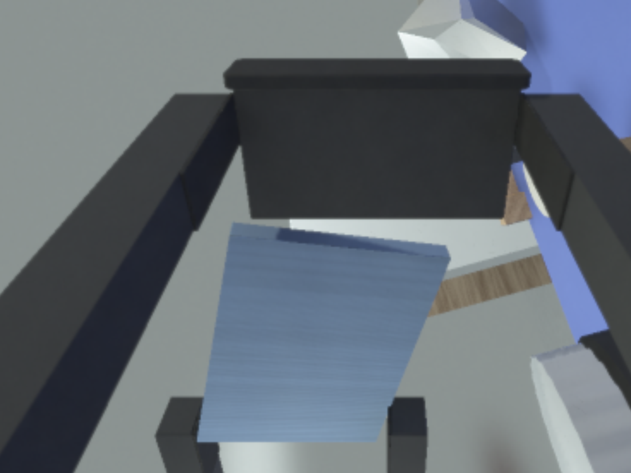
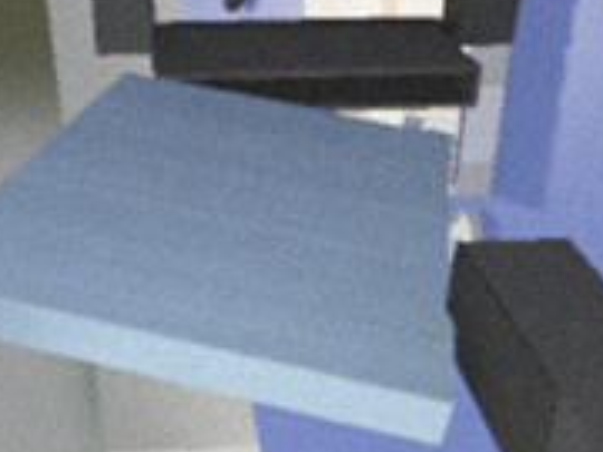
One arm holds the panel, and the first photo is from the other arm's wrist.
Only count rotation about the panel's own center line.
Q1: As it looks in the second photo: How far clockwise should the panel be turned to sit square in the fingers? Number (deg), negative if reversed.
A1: -8

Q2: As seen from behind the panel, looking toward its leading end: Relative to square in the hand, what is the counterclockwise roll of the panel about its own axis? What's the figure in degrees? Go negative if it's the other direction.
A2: -8

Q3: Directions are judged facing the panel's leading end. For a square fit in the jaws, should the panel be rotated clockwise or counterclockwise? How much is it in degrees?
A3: Clockwise, 8°
